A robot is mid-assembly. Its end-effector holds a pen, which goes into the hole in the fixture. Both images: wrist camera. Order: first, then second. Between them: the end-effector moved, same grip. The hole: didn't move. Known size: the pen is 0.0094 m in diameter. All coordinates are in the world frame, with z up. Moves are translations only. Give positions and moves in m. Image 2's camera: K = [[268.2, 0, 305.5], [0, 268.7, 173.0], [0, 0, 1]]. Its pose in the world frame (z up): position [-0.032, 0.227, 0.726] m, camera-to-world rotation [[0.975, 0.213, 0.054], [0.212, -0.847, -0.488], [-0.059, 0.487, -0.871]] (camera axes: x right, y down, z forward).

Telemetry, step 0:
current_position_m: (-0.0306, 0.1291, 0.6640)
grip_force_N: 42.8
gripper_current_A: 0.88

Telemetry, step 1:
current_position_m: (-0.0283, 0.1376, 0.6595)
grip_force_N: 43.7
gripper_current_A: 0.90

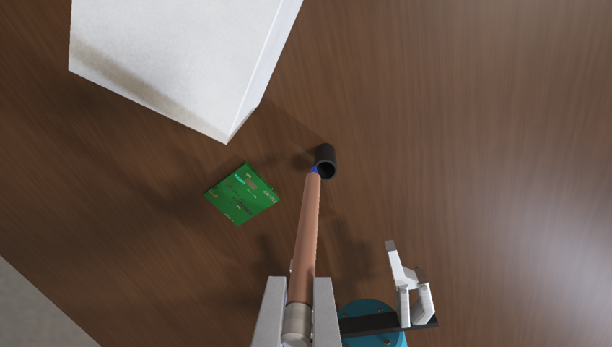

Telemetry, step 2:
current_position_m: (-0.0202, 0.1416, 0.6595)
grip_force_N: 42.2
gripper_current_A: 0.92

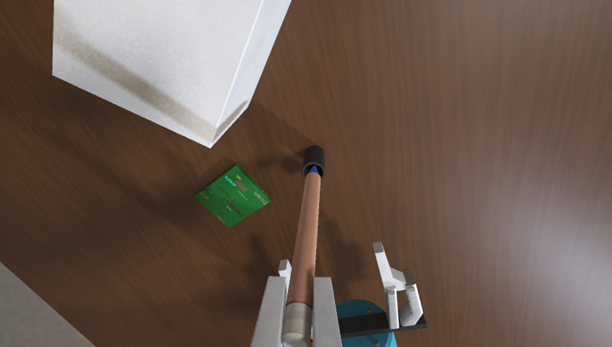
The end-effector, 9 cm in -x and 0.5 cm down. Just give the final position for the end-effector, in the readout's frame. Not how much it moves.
(-0.1102, 0.1416, 0.6545)

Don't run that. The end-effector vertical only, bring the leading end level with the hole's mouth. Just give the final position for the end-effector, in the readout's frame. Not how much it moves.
(-0.0202, 0.1416, 0.6503)
